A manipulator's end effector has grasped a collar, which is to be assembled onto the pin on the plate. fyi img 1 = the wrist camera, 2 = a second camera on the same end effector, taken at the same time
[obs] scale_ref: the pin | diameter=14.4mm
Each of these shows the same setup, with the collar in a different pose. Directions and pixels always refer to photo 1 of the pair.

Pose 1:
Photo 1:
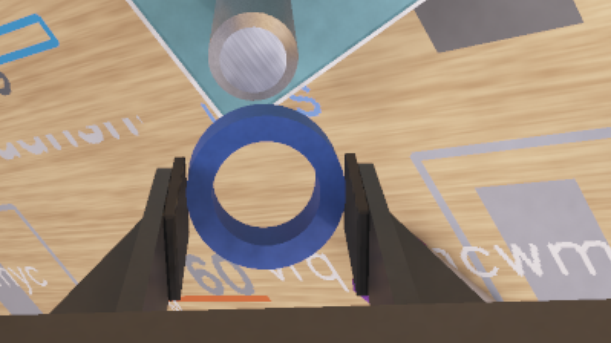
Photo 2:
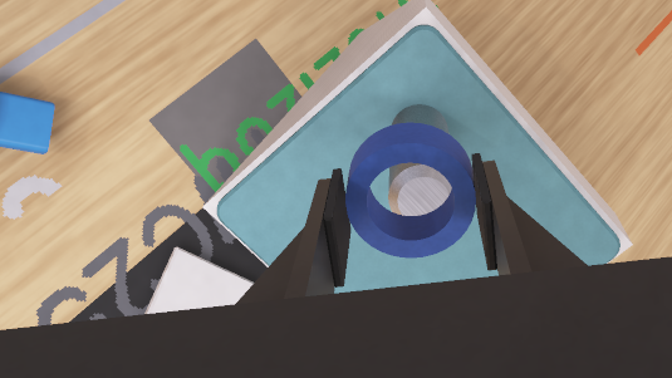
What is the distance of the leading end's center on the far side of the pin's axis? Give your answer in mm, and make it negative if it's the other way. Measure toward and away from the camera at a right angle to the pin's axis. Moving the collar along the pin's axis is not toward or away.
12.4
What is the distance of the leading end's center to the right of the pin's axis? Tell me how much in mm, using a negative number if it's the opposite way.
1.5
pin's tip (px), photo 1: (253, 60)
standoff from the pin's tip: 19.7 mm

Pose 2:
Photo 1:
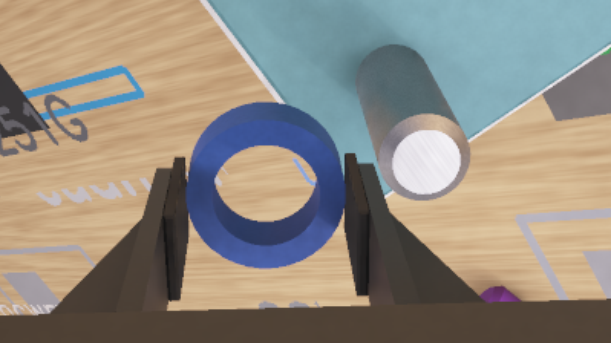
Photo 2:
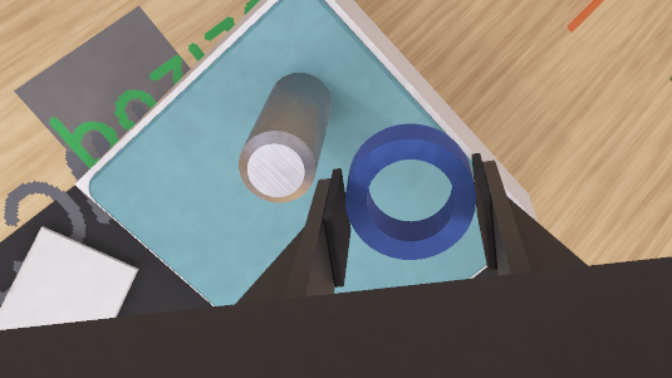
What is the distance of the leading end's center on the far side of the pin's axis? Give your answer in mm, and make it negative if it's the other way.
-7.2
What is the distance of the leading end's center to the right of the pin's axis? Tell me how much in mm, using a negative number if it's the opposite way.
-23.9
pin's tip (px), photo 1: (426, 162)
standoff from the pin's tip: 8.8 mm

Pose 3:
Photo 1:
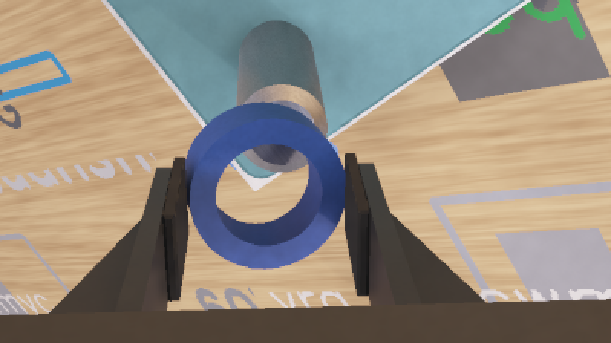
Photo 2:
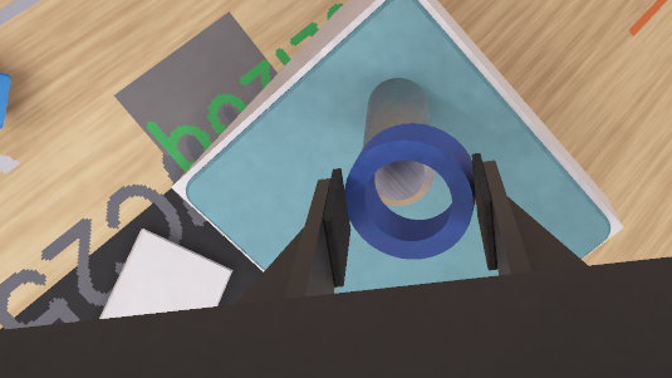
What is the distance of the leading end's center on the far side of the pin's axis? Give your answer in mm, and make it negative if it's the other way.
2.5
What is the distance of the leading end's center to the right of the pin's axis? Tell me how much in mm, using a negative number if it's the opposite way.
-3.7
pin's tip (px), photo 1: (281, 133)
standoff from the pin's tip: 11.4 mm

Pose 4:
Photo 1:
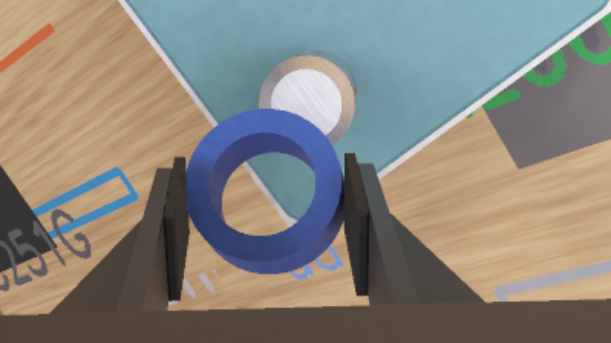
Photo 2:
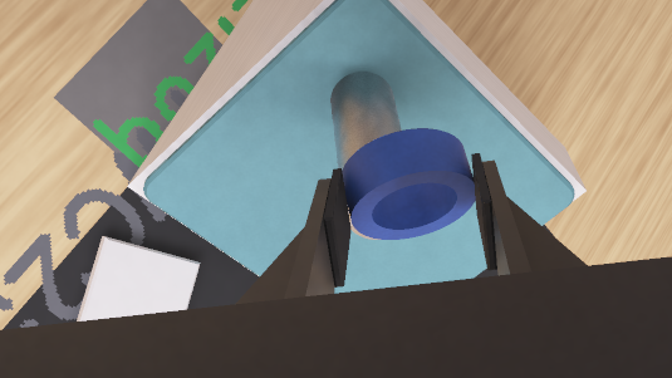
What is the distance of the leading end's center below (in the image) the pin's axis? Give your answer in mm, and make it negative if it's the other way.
13.7
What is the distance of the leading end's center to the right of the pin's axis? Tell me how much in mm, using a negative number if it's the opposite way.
-4.8
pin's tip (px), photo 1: (306, 105)
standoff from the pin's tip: 4.8 mm
